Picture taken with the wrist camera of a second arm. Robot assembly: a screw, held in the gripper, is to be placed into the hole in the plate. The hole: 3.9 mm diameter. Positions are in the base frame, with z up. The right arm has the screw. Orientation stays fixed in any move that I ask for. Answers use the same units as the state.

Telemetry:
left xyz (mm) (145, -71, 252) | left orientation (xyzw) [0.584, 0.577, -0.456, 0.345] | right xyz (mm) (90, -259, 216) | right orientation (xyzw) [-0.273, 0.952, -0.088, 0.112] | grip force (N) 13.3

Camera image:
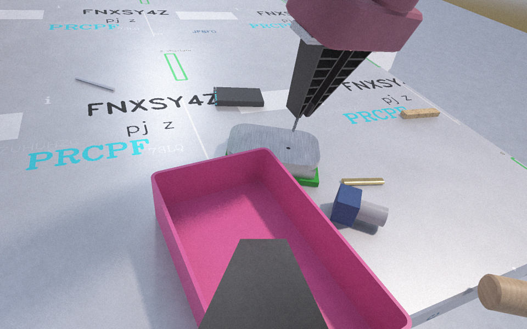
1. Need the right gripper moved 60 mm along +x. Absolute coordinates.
(150, -259, 216)
